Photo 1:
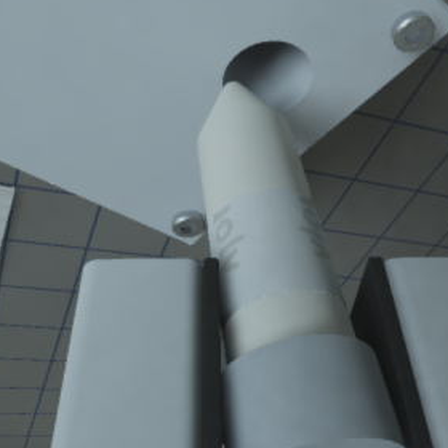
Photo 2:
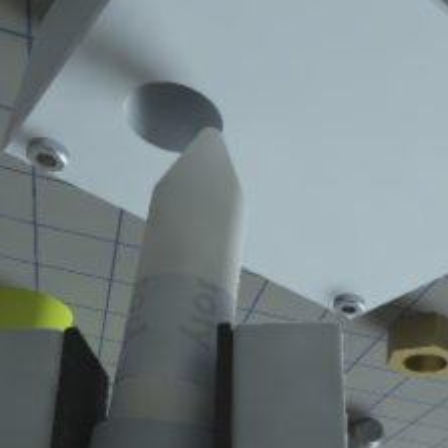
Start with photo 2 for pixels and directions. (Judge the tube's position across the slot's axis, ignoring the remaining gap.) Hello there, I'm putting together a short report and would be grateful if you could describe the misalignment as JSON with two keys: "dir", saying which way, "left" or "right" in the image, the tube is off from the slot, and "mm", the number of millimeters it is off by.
{"dir": "right", "mm": 5}
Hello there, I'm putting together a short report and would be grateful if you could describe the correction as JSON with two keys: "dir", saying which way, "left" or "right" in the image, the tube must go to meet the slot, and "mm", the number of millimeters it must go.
{"dir": "left", "mm": 5}
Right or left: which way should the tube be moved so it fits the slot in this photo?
left
